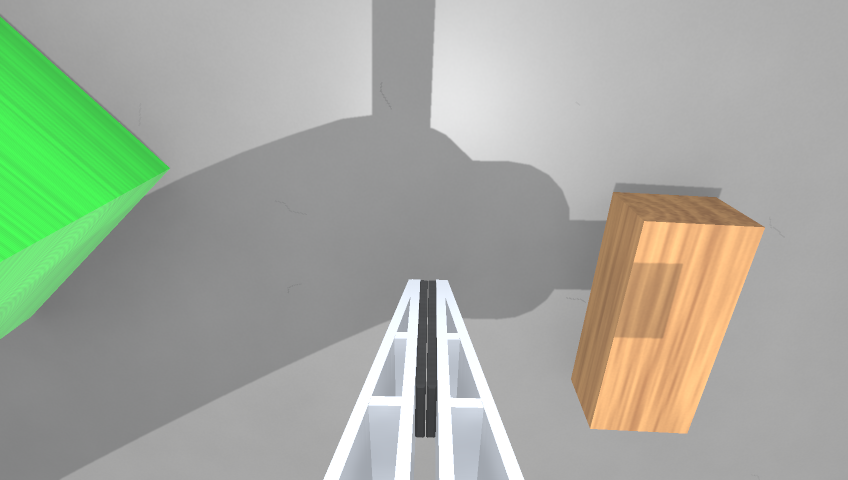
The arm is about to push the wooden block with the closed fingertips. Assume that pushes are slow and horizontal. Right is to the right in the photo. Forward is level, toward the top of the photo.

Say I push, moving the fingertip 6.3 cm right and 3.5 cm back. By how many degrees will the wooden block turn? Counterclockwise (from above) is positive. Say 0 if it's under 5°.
24

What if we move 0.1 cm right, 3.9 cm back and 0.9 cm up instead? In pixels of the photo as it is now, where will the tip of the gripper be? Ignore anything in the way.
[430, 421]
